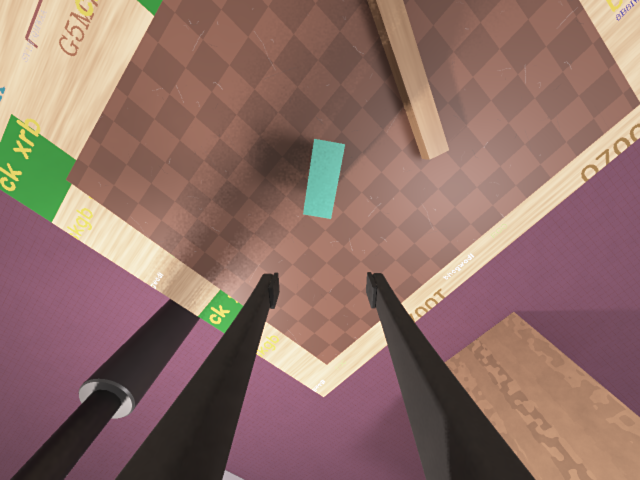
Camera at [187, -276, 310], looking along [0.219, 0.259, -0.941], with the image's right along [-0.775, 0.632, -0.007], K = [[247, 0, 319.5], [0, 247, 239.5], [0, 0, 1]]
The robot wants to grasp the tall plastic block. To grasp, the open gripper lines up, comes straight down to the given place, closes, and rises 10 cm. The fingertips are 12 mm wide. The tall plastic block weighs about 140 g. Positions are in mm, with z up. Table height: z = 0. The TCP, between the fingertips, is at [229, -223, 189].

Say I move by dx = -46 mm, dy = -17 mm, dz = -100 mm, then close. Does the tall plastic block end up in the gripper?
No.

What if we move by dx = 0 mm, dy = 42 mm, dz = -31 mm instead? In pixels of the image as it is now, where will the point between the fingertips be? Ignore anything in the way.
[359, 300]

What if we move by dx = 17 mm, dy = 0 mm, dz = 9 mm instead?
[297, 308]
